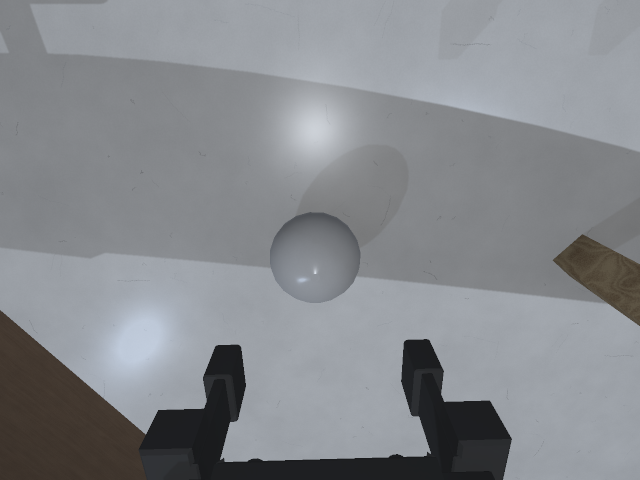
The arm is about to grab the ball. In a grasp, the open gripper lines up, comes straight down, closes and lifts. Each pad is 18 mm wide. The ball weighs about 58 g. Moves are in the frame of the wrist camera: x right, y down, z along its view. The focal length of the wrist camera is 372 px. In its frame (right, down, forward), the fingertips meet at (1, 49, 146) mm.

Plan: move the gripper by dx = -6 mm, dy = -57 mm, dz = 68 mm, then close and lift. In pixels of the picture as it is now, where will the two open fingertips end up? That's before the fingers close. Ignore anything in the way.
(257, 227) and (365, 223)

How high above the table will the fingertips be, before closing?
41 mm

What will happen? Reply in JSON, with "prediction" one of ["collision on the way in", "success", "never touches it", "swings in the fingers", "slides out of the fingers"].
{"prediction": "slides out of the fingers"}

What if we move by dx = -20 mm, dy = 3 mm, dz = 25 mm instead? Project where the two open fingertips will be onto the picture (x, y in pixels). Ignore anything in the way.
(211, 354) and (346, 350)

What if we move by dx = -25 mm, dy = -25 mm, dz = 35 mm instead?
(207, 289) and (335, 286)
